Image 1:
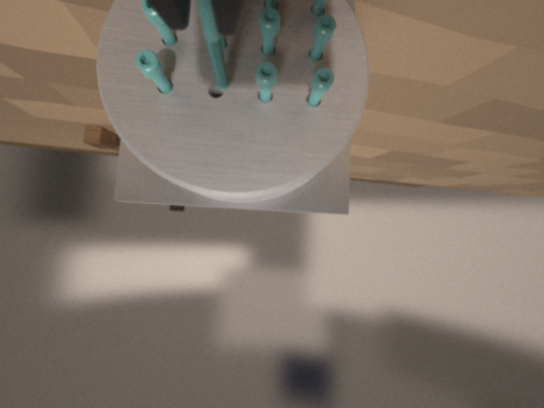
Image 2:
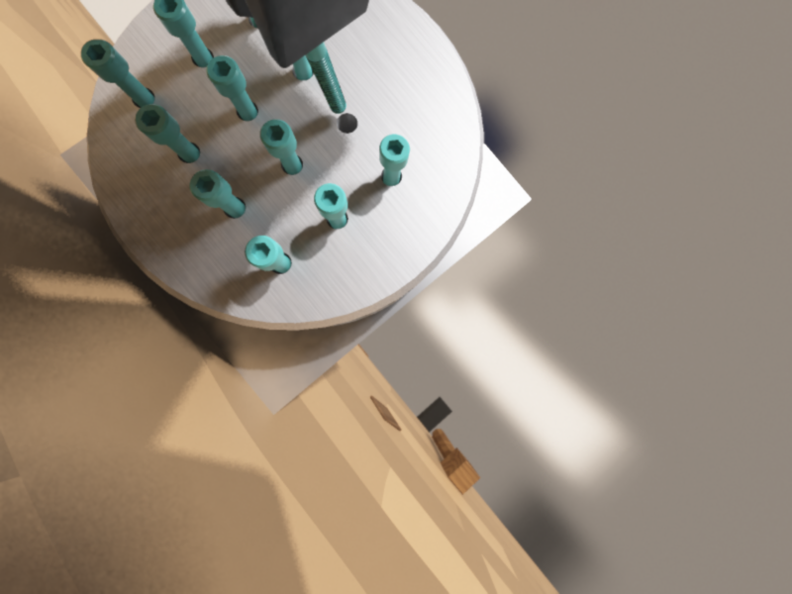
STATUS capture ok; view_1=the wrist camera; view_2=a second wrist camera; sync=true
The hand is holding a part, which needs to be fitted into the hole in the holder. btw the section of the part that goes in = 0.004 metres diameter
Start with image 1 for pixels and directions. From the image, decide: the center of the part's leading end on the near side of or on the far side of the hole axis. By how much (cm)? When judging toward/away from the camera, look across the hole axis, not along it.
Near side, 0.09 cm
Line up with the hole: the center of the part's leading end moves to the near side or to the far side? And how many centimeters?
Far side, 0.09 cm
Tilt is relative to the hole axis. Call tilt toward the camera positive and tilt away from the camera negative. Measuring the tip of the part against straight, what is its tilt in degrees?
+8°
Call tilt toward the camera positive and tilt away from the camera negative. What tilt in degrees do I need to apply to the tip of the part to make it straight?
-8°
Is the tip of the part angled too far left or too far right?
Too far left
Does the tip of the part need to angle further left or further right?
Further right
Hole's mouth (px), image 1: (215,90)
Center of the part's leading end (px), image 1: (222,85)
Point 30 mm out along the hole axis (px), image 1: (186,4)
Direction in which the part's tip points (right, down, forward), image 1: [-0.08, 0.23, 0.97]
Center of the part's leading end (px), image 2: (338,105)
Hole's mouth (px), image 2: (347,123)
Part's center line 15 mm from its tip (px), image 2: (318,57)
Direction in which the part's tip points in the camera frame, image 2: [0.06, -0.02, 1.00]
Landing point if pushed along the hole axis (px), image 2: (339,114)
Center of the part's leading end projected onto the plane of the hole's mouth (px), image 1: (224,91)
